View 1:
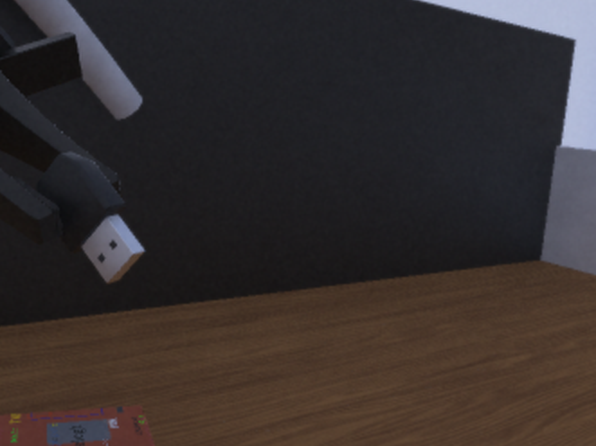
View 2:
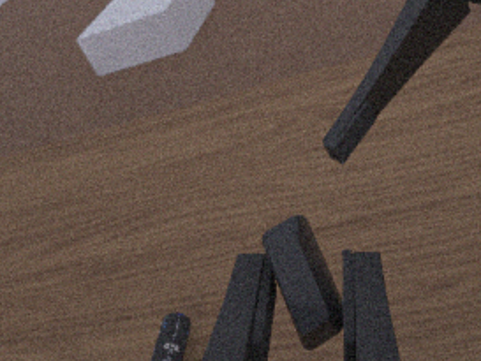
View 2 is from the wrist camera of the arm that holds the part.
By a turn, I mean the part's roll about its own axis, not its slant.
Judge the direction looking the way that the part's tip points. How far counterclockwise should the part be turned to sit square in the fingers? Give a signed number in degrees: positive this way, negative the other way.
-26.9
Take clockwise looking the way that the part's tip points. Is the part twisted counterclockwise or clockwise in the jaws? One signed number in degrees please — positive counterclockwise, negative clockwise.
26.9
